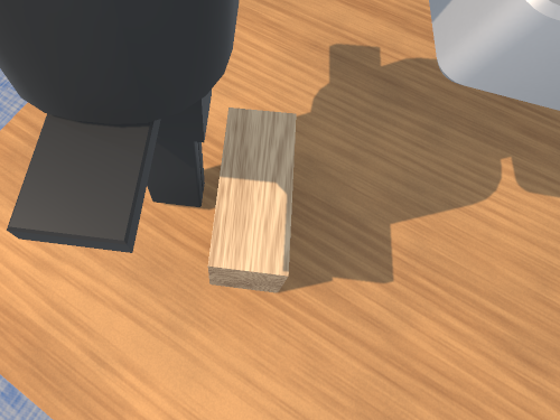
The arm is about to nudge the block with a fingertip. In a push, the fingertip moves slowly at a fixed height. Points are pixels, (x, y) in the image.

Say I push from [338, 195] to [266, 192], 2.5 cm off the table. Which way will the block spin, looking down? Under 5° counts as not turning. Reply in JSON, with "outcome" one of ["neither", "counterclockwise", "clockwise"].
{"outcome": "neither"}
